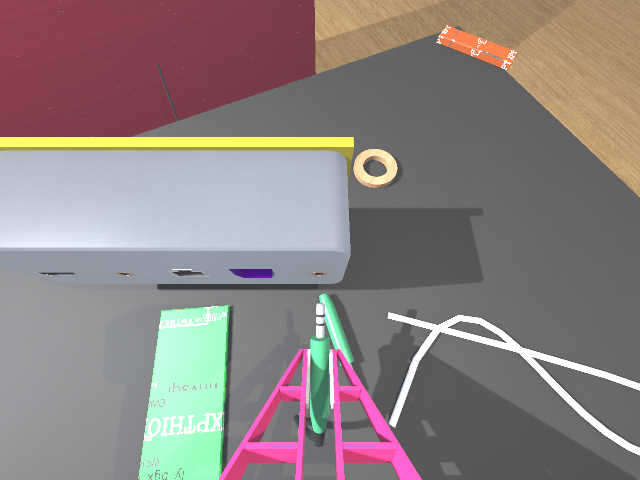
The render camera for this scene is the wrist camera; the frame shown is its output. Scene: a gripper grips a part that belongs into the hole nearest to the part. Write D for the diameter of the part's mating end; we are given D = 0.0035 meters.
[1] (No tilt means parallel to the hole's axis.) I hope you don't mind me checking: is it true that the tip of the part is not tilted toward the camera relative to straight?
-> No
